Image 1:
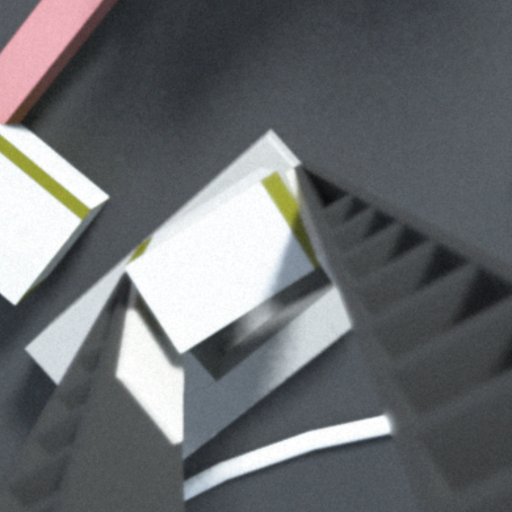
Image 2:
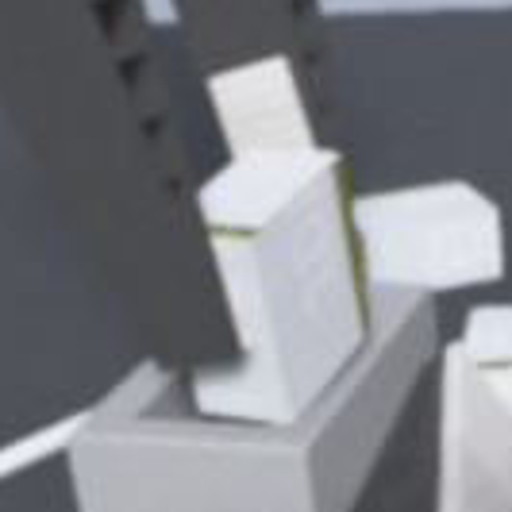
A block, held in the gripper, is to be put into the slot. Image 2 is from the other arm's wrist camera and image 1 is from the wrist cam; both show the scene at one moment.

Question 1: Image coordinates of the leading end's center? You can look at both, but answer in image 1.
(221,241)

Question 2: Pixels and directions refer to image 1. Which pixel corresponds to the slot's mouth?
(242,287)

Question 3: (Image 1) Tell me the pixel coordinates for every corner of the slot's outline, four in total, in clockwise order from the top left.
(142,298), (270,188), (348,276), (216,382)

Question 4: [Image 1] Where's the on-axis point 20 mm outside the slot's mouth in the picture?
(235,317)

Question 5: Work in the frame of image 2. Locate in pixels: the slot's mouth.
(241,375)

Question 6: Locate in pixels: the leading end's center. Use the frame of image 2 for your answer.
(289,368)

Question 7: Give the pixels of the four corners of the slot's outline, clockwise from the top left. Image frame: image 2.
(131,418), (219,333), (342,336), (268,425)

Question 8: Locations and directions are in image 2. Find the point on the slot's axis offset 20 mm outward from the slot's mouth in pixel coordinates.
(224,261)

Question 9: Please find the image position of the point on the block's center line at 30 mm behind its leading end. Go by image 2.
(252,199)

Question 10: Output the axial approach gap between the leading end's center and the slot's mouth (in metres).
0.003 m

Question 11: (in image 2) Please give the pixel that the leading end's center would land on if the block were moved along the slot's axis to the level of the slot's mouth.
(291,387)

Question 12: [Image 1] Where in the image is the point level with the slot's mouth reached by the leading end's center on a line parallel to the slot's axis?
(222,238)

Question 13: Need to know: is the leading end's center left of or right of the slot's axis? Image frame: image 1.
left

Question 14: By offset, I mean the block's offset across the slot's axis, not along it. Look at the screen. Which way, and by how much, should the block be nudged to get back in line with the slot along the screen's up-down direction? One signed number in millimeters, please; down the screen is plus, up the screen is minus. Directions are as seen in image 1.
+10 mm

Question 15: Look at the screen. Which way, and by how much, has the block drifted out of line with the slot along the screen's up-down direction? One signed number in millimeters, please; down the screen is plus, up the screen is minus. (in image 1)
-10 mm

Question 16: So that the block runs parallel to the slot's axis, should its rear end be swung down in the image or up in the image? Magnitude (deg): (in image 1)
down, 6°

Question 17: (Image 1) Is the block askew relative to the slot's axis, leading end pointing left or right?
left

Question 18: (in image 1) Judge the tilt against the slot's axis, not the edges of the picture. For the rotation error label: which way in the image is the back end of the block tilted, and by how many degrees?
Right, 7°

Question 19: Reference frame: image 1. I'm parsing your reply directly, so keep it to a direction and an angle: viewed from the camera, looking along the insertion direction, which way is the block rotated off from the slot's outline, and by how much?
clockwise 9°

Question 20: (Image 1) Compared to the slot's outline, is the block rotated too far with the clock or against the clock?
with

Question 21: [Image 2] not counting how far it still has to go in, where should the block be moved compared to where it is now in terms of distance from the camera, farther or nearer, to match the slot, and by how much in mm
farther, 8 mm

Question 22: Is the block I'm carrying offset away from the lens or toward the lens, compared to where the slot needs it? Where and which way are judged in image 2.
It's offset toward the lens.

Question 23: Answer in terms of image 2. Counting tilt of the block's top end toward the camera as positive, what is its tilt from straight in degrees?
8°

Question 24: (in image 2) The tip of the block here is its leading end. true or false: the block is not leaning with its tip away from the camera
false
